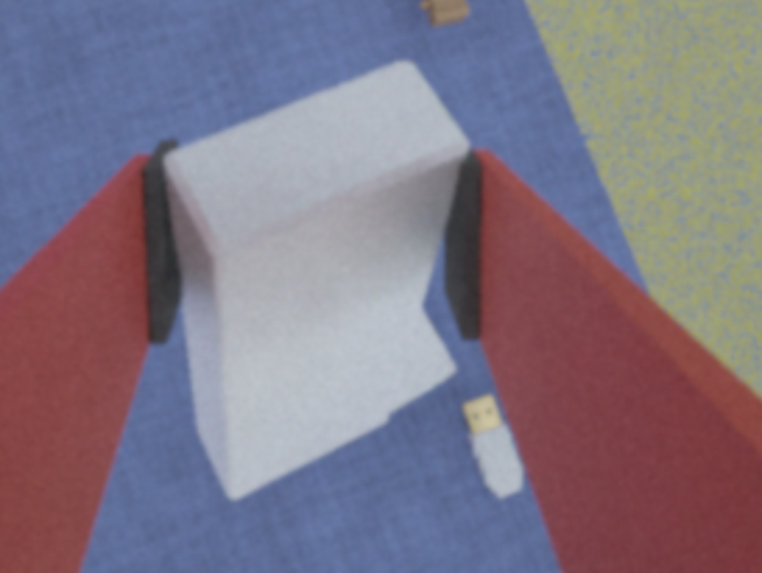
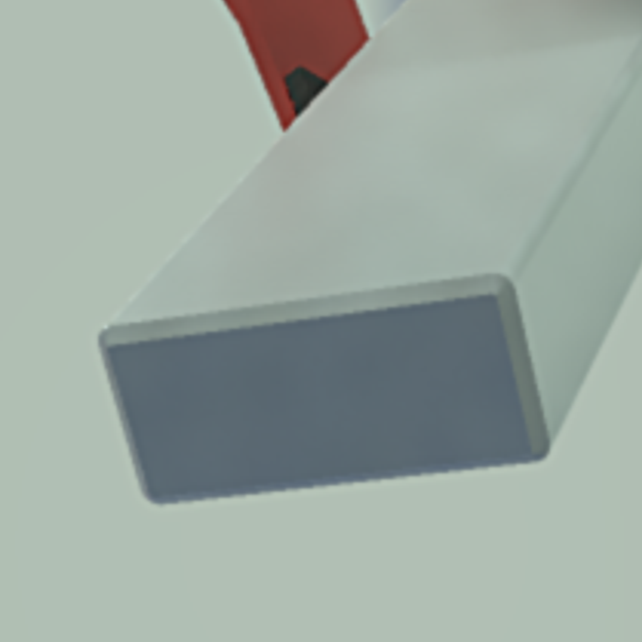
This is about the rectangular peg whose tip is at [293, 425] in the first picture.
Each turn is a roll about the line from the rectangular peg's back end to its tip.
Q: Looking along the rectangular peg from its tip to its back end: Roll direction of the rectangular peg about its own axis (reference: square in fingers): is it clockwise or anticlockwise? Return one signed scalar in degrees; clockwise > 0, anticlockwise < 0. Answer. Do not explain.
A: 27

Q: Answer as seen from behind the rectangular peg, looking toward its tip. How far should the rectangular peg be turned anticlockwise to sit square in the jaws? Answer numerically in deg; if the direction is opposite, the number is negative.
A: -27

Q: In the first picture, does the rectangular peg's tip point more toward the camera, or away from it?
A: Away

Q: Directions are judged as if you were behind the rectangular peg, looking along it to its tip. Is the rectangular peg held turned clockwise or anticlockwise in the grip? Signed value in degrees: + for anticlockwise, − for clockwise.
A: 27
